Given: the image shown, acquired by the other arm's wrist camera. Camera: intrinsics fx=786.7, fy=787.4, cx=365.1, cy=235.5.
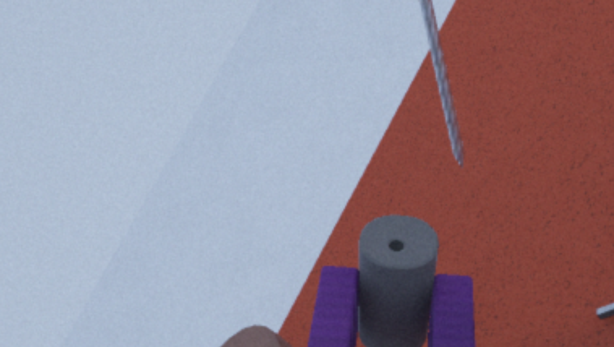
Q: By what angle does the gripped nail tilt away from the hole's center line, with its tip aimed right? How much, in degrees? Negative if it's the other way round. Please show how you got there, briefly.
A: Tip at (462, 167)
30 mm back along its center line: (432, 31)
If it were straight, that would be at (480, 43)
The difference has a component of 48.8 px left
At about 5.61 px/mm, that's 48.8 / 5.61 = 8.7 mm
Its back end leans asin(8.7 / 30) = 17° that way, so its tip points right
So: 17

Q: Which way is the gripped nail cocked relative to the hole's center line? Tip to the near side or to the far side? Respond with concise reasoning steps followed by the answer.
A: If it were straight, the gripped nail would be seen about 47° from end-on
It's seen about 57° from end-on
Its back end leans 57 - 47 = 10° to the far side, so its tip points to the near side
So: near side

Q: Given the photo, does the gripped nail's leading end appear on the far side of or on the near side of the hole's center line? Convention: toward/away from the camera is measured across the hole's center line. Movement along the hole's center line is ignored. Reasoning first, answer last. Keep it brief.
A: Tip at (462, 167), hole at (396, 244)
Gap along the axis ≈ 1.3 mm
Pushed straight in, it lands at (461, 171)
Its miss has a component of 79.1 px to the far side
Scale that way ≈ 3.67 px/mm
Offset = 79.1 / 3.67 = 21.6 mm
So: far side
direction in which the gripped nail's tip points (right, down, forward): [0.25, 0.77, 0.58]
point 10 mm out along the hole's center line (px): (399, 208)
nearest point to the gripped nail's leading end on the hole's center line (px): (396, 240)
